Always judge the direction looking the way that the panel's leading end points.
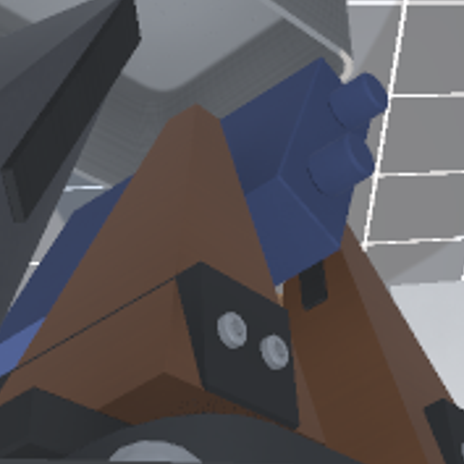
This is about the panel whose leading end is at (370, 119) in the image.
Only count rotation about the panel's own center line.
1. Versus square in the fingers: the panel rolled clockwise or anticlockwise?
Anticlockwise
